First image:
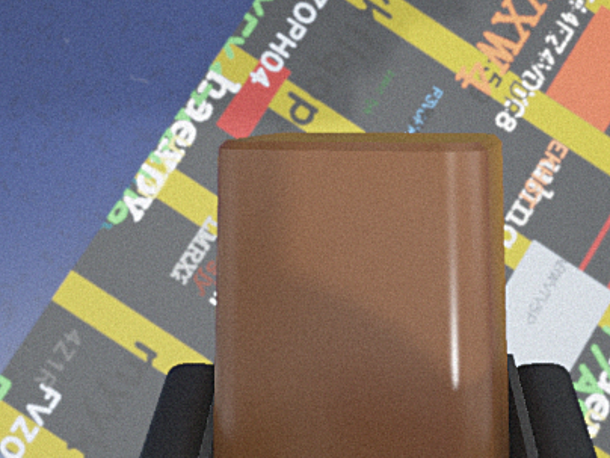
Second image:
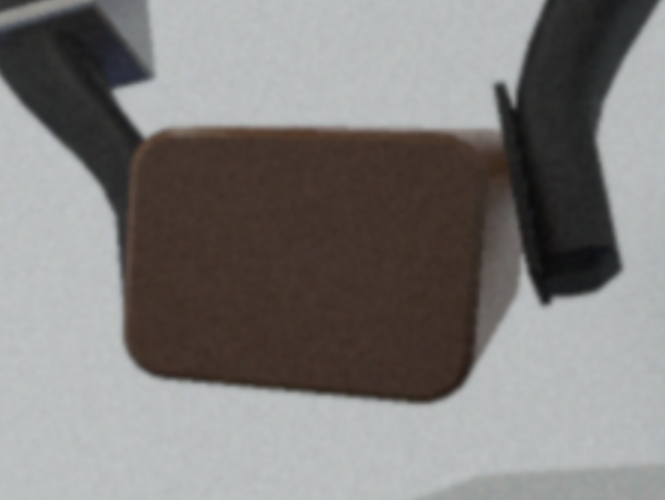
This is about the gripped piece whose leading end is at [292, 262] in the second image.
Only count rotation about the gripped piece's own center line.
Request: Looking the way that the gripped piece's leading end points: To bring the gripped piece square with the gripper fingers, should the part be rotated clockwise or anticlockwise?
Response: Clockwise
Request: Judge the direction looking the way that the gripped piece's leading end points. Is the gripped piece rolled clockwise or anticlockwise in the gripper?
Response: Anticlockwise
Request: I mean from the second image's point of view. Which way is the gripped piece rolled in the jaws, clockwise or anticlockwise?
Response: Clockwise
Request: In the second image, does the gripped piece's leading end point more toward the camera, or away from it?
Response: Toward
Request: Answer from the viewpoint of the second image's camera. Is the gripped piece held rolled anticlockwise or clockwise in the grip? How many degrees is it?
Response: Clockwise, 14.9°
